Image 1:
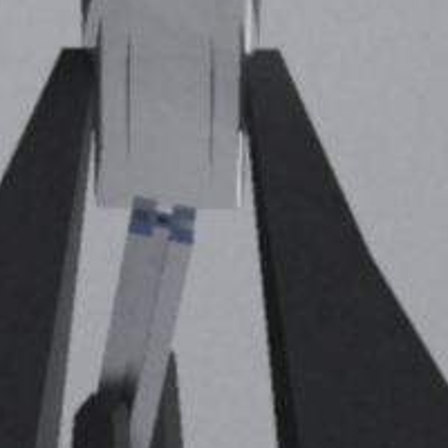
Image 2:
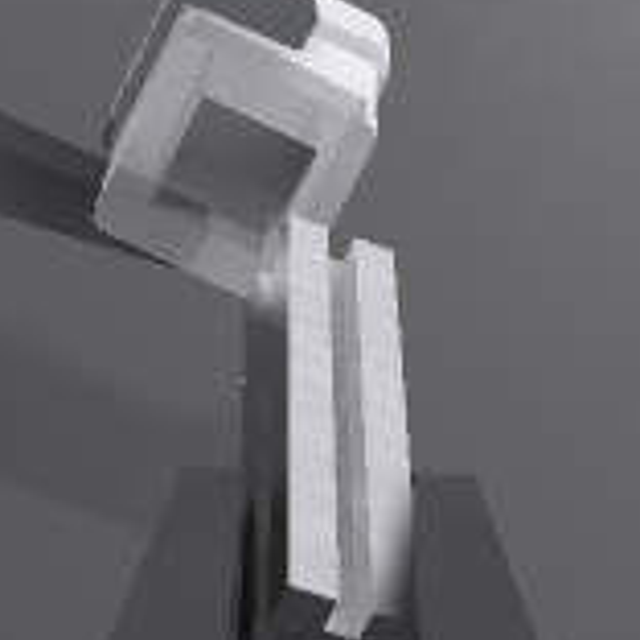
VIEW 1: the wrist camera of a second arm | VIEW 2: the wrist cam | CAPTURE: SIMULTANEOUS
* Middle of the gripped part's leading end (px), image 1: [162, 219]
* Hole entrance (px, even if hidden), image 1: [169, 175]
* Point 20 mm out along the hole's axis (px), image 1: [168, 298]
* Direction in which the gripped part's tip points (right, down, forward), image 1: [0.17, -0.91, -0.38]
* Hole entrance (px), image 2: [233, 178]
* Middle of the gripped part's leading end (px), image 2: [318, 277]
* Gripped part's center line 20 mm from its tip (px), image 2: [321, 410]
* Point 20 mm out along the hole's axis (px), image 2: [222, 253]
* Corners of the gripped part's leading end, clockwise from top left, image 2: [288, 213], [393, 251], [347, 339], [245, 302]
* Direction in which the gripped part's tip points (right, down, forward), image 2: [0.00, -0.54, 0.84]
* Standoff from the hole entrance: 12 mm
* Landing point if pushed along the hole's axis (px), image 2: [320, 230]
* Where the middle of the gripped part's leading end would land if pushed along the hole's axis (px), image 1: [163, 147]
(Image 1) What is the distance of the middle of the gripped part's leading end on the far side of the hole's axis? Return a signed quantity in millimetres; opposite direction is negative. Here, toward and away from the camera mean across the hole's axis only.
10
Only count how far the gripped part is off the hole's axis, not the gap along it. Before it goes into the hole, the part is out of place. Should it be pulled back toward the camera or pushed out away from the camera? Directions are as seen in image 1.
Pulled back
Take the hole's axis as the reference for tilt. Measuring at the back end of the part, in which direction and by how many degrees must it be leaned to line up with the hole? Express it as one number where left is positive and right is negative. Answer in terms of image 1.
-9.6°
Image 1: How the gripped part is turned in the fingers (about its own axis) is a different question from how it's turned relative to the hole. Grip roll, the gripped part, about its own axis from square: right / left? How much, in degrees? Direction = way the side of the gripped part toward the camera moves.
22.2 degrees right
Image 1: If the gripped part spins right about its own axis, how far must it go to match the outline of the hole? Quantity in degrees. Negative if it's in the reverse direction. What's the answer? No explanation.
3.3
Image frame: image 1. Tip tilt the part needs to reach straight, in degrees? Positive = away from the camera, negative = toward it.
+6.7°
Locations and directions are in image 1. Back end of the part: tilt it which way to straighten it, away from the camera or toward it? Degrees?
Toward the camera, 6.7°
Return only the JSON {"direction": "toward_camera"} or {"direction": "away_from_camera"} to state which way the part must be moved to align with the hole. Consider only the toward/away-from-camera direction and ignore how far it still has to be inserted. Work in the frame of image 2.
{"direction": "toward_camera"}
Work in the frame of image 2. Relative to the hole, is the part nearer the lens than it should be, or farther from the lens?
Farther
